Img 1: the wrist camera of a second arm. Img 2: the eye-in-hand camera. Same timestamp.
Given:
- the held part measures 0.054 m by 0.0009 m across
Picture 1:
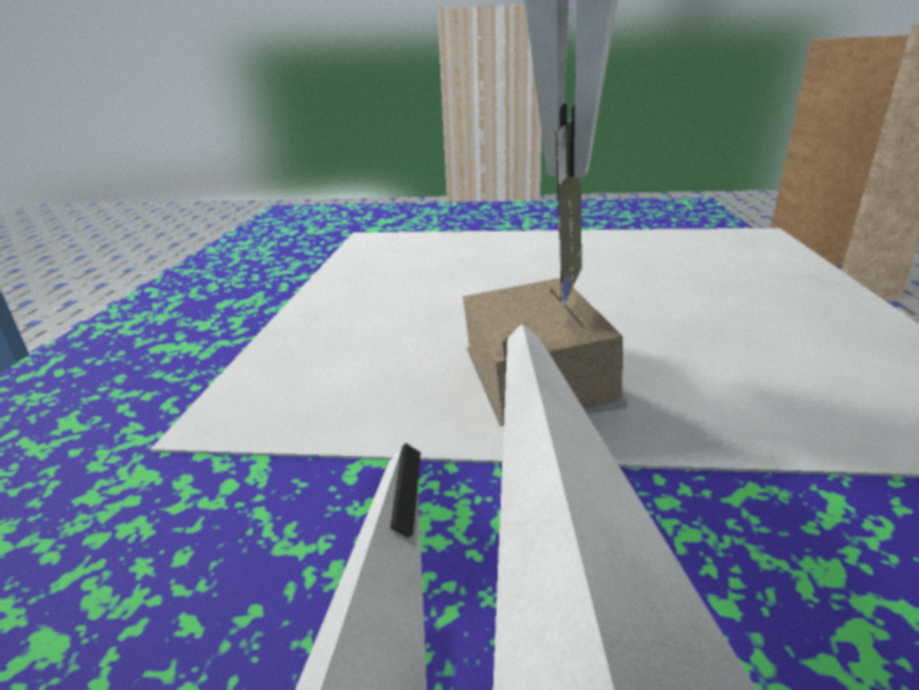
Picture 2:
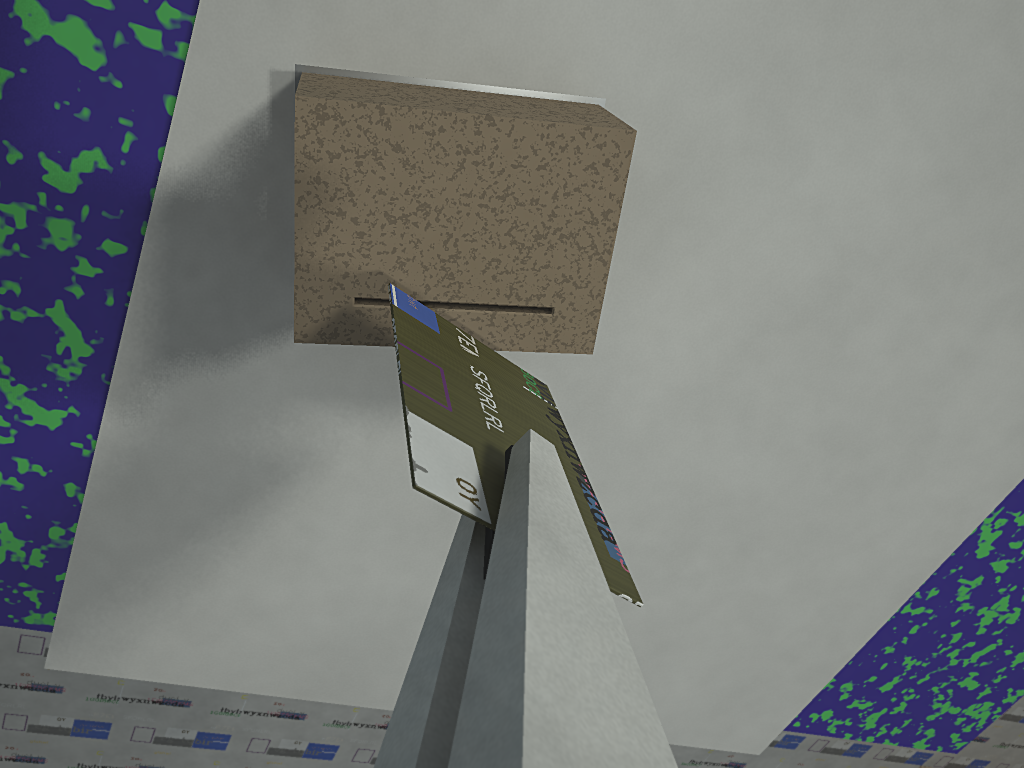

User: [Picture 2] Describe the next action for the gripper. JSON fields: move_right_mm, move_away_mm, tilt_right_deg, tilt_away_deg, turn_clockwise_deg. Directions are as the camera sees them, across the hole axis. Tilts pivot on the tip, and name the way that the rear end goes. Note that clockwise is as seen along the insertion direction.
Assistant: {"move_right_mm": -1.7, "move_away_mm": -5.8, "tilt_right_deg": 0, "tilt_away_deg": -1, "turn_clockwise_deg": -32}
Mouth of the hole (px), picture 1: [567, 306]
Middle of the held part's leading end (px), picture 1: [572, 287]
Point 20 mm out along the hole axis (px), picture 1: [565, 273]
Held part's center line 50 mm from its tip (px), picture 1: [570, 196]
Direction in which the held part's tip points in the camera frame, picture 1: [0.12, 0.88, 0.47]
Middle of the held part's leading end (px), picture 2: [471, 337]
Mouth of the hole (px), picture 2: [456, 306]
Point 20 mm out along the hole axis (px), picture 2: [465, 338]
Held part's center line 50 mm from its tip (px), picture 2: [503, 440]
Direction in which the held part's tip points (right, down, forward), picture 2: [-0.18, -0.49, 0.85]
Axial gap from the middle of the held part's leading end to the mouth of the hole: 9.4 mm
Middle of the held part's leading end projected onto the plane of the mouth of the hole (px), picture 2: [467, 323]
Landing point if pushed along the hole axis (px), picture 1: [572, 302]
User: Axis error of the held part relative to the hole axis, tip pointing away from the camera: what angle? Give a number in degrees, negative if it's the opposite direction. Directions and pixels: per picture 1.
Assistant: -0.4
